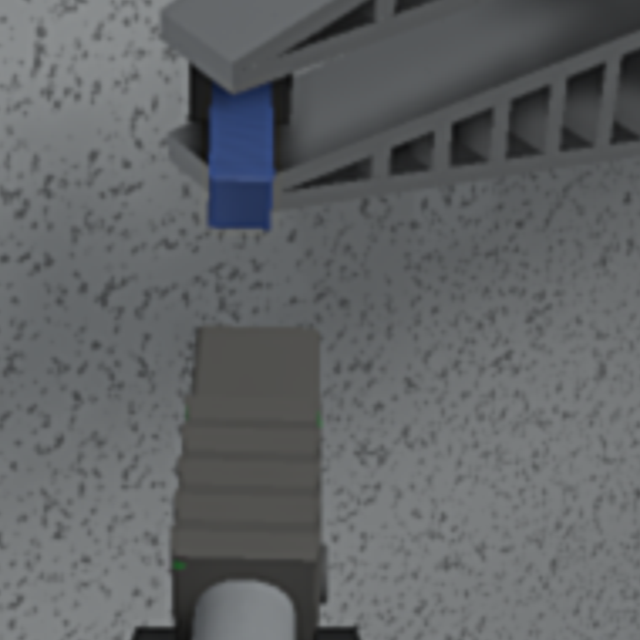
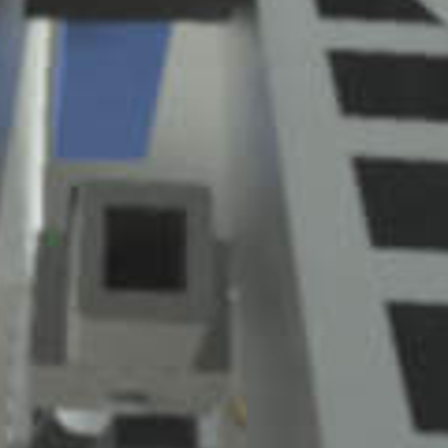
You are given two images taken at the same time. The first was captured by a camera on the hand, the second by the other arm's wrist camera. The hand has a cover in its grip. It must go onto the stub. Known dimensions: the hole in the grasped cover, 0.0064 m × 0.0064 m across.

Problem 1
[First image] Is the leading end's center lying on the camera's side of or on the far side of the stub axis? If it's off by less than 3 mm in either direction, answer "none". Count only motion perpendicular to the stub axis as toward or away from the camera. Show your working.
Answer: The first image: leading end at (258, 372), stub at (240, 204)
The second image: leading end at (145, 248), stub at (99, 118)
Let g be the gap along the axis, d the offset away from the first image's camera, and s the offset to the right in the first image
s ≈ 1.6 mm
In the first image it looks 14.6 mm out along the axis: 0.56 g + 0.83 d - 0.01 s = 14.6
In the second image it looks 4.9 mm across the axis (right is positive): 1.0 d + 0.1 s = 4.9
Solving: g = 19.1 mm, d = 4.7 mm
Answer: Far side
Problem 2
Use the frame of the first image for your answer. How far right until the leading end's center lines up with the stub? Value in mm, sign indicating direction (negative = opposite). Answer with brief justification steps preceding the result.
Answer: Leading end at (258, 372), stub at (240, 204)
Gap along the axis ≈ 19.2 mm
Pushed straight on, it lands at (256, 245)
Its miss has a component of 16.6 px right
Scale that way ≈ 10.34 px/mm
Offset = 16.6 / 10.34 = 1.6 mm
Answer: -1.6
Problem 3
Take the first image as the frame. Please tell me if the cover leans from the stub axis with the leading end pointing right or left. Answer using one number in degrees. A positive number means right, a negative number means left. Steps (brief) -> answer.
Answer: Leading end at (258, 372)
20 mm back along its center line: (249, 540)
If it were straight, that would be at (259, 540)
The difference has a component of 10.2 px left
At about 13.06 px/mm, that's 10.2 / 13.06 = 0.8 mm
Its back end leans asin(0.8 / 20) = 2° that way, so its leading end points right
Answer: +2
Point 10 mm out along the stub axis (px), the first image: (239, 266)
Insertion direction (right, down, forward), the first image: [0.00, -0.54, 0.84]
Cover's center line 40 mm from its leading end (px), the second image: (111, 383)
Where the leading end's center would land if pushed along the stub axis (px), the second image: (168, 144)
